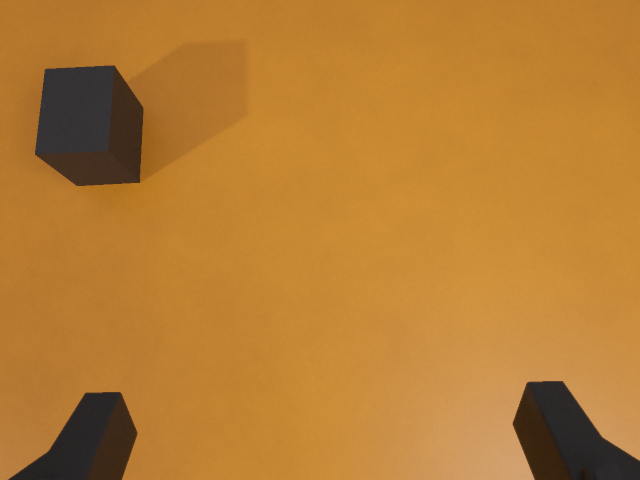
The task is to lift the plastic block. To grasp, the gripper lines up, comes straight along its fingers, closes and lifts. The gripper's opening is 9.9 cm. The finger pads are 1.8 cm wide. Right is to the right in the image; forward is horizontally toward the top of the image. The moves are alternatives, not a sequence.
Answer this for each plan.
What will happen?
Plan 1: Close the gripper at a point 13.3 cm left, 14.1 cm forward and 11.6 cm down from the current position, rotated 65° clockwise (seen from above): It's held firmly, and lifts cleanly.
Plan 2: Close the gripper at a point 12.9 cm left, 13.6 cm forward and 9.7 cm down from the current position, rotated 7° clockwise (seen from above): It's held firmly, and lifts cleanly.
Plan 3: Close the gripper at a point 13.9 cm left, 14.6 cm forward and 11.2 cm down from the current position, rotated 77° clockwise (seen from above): It's held firmly, and lifts cleanly.
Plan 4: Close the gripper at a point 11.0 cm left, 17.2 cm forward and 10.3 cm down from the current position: It's held firmly, and lifts cleanly.
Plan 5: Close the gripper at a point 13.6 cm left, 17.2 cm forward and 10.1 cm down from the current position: It's held firmly, and lifts cleanly.
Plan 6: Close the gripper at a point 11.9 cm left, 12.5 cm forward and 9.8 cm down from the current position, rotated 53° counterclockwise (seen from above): It slips out of the fingers as they lift.
